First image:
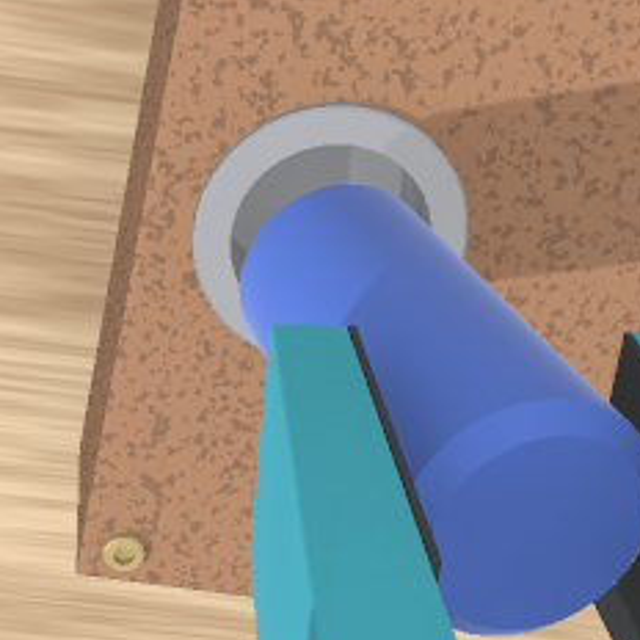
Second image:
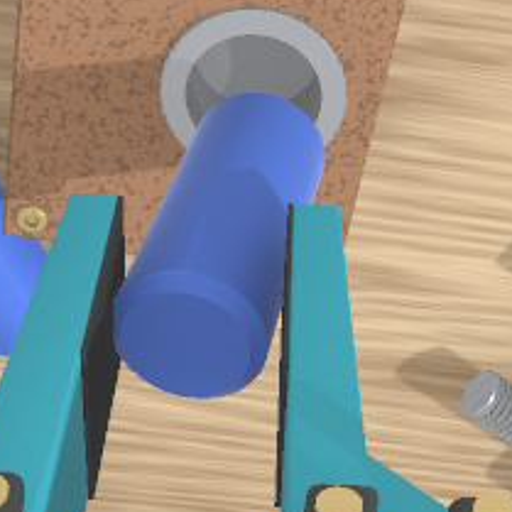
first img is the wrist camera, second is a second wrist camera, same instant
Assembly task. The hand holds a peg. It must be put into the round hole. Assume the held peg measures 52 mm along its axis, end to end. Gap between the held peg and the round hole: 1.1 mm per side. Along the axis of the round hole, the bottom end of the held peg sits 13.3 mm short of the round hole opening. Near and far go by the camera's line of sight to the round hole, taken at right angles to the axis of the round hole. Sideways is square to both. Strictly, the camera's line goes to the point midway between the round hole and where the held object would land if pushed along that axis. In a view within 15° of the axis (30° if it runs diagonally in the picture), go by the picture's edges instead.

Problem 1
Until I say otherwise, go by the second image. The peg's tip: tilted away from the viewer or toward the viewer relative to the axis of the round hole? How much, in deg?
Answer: 1° toward
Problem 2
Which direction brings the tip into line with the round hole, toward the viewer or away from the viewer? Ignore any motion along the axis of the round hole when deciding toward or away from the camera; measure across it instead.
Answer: Toward
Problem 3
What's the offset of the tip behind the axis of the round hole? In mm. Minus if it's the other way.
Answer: 2
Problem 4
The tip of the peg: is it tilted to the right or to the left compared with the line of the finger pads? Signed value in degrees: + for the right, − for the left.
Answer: 9
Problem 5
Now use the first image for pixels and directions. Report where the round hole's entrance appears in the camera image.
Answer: (330, 241)
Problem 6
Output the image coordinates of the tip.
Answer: (331, 273)
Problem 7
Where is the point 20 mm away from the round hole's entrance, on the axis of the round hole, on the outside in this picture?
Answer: (357, 314)
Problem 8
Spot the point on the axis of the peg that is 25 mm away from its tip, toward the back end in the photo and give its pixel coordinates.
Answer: (412, 376)
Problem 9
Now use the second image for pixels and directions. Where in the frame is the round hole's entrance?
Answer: (253, 97)
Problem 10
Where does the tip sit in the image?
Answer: (262, 145)
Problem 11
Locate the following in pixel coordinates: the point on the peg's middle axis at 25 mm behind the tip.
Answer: (229, 229)
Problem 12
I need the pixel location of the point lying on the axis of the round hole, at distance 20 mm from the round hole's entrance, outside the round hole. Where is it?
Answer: (248, 156)
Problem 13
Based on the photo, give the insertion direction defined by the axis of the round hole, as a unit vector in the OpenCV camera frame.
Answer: [-0.01, -0.55, 0.84]
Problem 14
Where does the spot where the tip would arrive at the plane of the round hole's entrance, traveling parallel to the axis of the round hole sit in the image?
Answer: (264, 106)
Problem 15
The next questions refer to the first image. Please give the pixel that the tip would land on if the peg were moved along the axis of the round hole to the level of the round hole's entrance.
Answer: (314, 227)
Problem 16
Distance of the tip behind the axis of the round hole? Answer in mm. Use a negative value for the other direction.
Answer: -2
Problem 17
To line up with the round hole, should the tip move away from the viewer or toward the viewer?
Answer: Away
